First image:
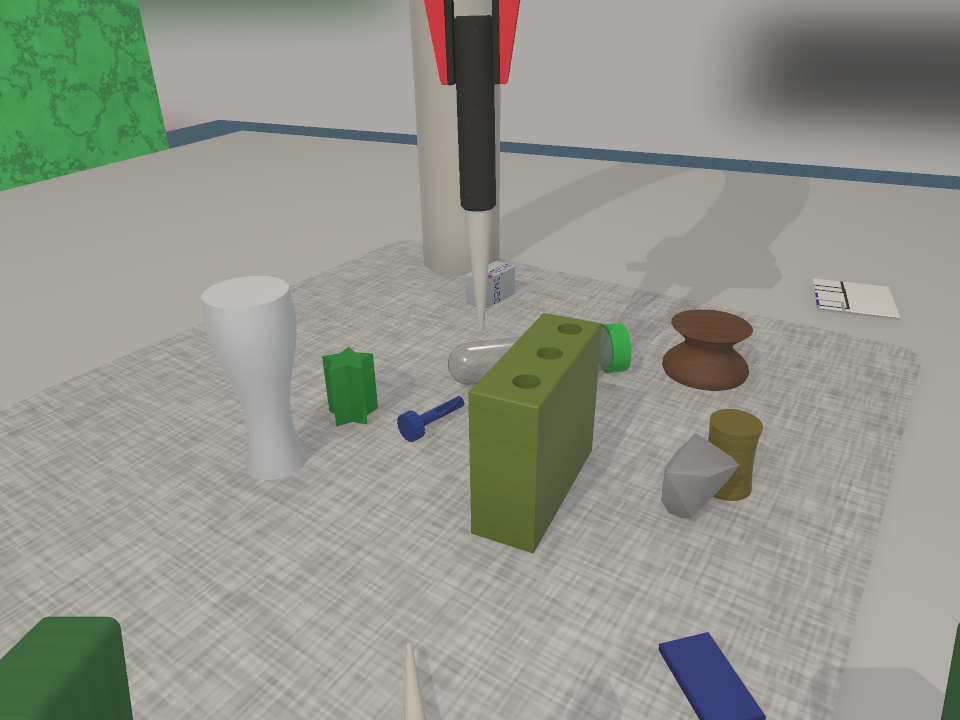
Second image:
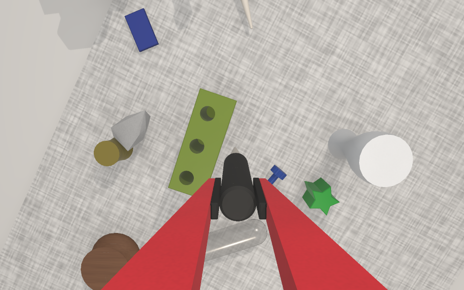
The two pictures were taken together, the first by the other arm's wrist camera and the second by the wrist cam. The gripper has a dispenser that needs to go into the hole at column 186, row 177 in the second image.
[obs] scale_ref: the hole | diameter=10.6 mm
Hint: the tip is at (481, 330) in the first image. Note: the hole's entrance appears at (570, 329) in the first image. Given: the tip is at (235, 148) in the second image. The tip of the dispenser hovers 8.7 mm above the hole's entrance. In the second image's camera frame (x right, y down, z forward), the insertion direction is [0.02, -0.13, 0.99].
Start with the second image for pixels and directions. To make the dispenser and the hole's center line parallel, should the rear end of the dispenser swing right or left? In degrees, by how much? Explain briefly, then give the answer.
Tip at (235, 148)
50 mm back along its center line: (235, 165)
If it were straight, that would be at (234, 162)
The difference has a component of 1.7 px right
At about 1.91 px/mm, that's 1.7 / 1.91 = 0.9 mm
Its rear end leans asin(0.9 / 50) = 1° that way, so its tip points left
So: 1 degree left
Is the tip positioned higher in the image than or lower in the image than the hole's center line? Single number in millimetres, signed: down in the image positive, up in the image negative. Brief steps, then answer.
Tip at (235, 148), hole at (186, 177)
Gap along the axis ≈ 8.7 mm
Pushed straight in, it lands at (235, 146)
Its miss has a component of 31.3 px up in the image
Scale that way ≈ 1.39 px/mm
Offset = 31.3 / 1.39 = 22.5 mm
So: -22.5
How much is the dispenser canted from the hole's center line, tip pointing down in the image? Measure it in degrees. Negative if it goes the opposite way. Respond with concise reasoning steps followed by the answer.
Tip at (235, 148)
50 mm back along its center line: (235, 165)
If it were straight, that would be at (234, 162)
The difference has a component of 3.0 px down in the image
At about 1.88 px/mm, that's 3.0 / 1.88 = 1.6 mm
Its rear end leans asin(1.6 / 50) = 2° that way, so its tip points up in the image
So: -2
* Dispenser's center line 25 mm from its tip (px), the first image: (479, 269)
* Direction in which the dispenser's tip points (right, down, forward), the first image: [0.02, 0.90, 0.44]
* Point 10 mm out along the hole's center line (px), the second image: (184, 181)
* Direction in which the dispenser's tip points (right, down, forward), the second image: [0.00, -0.16, 0.99]
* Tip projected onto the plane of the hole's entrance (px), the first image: (481, 349)
